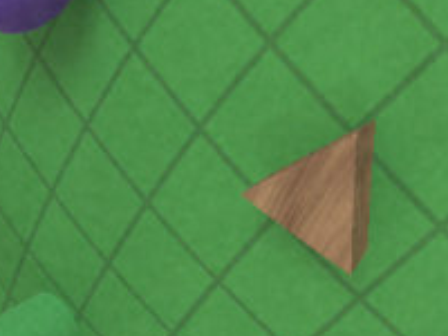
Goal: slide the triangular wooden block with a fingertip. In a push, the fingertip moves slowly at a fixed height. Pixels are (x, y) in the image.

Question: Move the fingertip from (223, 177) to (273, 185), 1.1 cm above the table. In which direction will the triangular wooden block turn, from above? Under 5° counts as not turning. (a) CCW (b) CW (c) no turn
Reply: c
